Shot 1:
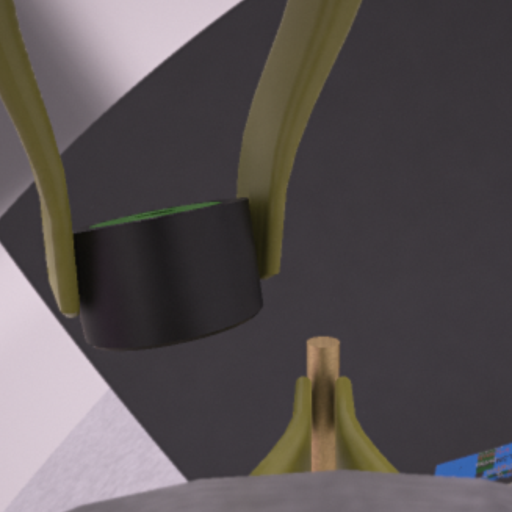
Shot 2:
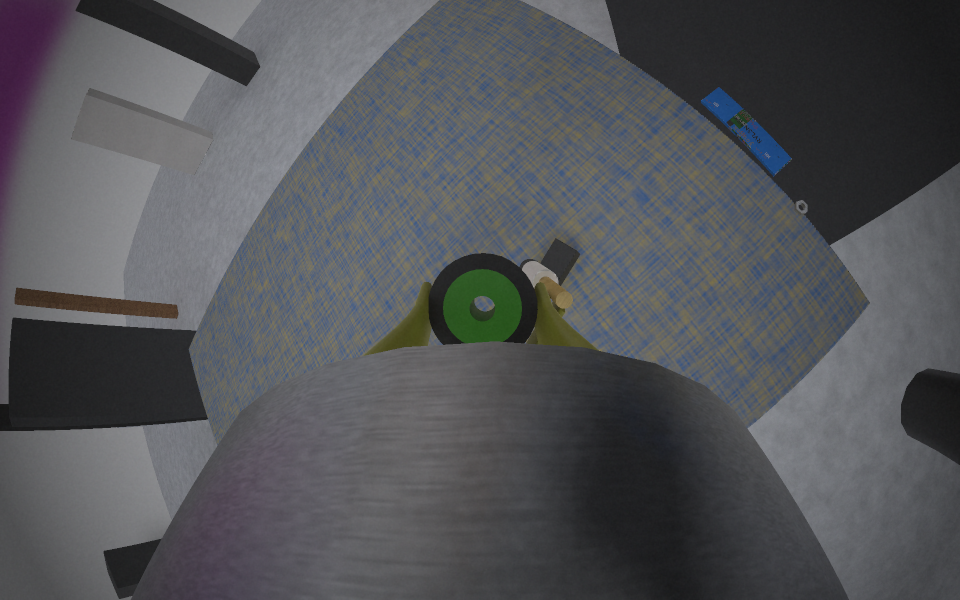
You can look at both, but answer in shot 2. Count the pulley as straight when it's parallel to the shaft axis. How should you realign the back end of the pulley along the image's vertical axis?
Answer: Tilt it down

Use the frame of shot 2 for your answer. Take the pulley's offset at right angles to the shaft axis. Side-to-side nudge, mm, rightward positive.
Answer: 31.2 mm

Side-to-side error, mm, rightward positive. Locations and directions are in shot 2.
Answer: -31.2 mm

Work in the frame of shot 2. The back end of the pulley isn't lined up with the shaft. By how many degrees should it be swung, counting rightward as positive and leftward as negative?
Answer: +4°

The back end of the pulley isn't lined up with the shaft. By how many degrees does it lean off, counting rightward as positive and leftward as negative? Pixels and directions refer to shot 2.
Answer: -4°

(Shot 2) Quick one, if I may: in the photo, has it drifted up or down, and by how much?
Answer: Up, 2.0 mm
